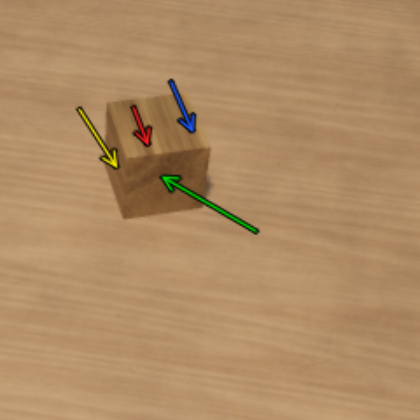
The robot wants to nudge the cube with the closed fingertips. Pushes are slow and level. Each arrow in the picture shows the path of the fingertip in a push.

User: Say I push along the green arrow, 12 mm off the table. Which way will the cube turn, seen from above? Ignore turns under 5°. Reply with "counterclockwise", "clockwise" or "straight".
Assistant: counterclockwise
